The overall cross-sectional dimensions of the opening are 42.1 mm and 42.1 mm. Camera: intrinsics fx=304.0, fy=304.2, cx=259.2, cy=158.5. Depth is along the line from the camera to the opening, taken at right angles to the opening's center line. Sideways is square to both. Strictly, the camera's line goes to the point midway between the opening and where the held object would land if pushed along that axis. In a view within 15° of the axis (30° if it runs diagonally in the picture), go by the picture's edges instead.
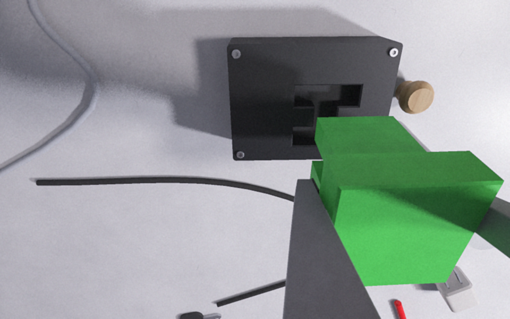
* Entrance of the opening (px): (325, 117)
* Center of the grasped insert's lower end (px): (348, 149)
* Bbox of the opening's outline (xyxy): [292, 85, 360, 146]
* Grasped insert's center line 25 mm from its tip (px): (363, 175)
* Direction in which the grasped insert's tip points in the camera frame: [-0.06, -0.56, 0.82]
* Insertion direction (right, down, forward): [-0.02, -0.47, 0.88]
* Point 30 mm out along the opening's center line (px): (336, 135)
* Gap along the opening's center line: 33.1 mm
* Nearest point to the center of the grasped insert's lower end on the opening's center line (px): (337, 137)
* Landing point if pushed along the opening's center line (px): (335, 127)
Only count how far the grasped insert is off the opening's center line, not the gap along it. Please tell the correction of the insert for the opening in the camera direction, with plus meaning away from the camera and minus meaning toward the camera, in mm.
-10.4 mm
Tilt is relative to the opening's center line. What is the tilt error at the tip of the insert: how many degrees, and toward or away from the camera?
6° toward the camera
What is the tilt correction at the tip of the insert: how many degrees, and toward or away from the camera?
6° away from the camera
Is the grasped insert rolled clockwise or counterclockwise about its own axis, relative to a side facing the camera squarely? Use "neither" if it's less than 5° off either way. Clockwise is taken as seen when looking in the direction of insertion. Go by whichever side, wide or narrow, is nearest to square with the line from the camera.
Clockwise
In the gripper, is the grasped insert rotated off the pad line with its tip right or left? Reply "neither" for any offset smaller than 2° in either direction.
Left
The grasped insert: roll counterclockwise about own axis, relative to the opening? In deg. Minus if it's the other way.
0
